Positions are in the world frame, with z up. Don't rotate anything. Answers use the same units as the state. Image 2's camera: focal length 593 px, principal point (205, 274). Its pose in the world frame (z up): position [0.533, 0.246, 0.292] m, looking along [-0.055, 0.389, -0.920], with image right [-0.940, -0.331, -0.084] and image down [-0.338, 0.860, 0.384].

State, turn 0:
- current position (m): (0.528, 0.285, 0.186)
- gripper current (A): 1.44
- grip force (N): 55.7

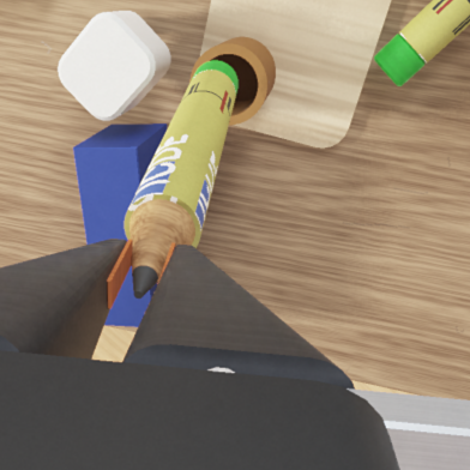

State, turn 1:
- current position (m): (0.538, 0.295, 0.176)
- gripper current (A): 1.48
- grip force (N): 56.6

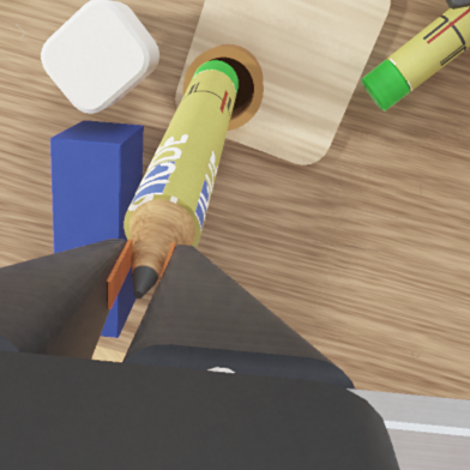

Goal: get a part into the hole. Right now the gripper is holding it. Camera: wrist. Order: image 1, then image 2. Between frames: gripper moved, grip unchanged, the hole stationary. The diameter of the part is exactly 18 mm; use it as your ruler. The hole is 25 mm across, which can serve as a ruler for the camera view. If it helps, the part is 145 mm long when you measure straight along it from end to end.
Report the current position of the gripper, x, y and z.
(0.538, 0.295, 0.176)
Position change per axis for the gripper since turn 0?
(0.010, 0.010, -0.010)
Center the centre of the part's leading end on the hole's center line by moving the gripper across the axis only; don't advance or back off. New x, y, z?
(0.534, 0.297, 0.176)
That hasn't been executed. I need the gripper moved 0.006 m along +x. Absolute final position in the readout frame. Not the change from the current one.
(0.544, 0.295, 0.176)
